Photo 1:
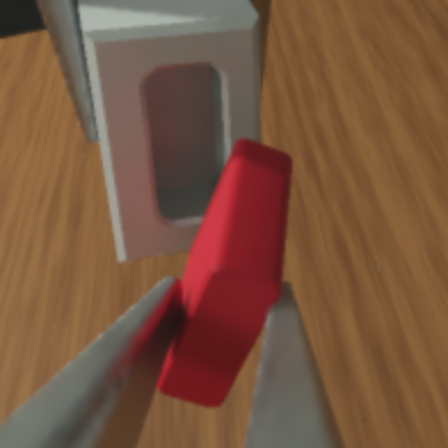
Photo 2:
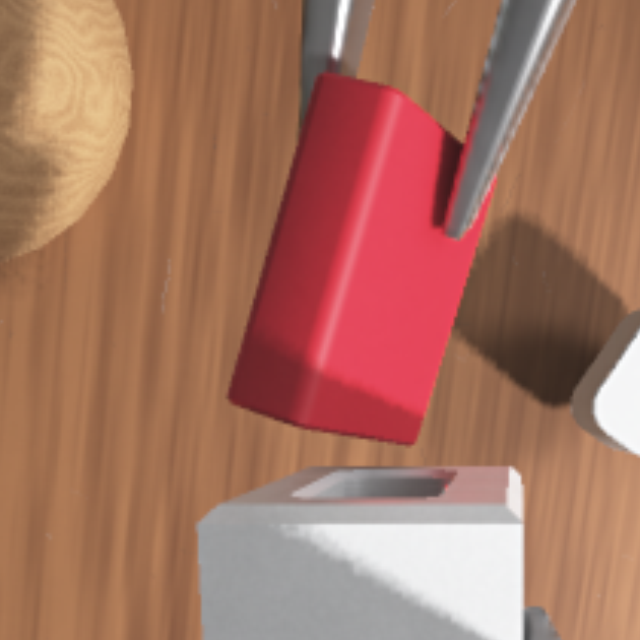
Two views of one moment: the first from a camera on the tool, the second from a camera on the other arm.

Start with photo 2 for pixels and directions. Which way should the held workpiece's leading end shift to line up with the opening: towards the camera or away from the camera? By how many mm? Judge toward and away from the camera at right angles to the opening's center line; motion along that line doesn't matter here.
towards, 13.6 mm
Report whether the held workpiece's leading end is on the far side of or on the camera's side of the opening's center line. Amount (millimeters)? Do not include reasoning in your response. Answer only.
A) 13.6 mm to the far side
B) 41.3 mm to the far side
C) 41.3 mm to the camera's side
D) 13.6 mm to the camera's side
A
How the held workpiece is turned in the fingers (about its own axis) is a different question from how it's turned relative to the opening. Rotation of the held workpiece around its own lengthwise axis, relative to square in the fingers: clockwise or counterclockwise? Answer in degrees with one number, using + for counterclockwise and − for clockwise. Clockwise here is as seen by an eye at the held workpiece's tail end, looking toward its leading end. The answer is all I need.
-22
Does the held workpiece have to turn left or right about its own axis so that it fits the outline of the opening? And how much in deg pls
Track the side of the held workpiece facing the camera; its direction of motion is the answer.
right, 22 degrees
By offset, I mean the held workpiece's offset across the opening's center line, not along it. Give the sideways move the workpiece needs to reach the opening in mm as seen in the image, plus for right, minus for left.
+7.5 mm
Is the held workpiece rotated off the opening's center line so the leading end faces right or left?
left
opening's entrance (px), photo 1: [189, 149]
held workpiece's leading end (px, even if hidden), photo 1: [239, 206]
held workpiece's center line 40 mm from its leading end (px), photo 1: [218, 328]
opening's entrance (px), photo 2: [383, 482]
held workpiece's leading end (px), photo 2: [328, 426]
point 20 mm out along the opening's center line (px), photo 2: [380, 331]
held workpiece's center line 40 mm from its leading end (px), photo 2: [408, 155]
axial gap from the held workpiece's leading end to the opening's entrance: 7.0 mm
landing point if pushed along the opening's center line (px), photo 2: [329, 474]
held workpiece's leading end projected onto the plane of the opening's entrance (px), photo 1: [233, 190]
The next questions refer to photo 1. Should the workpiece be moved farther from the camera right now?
No
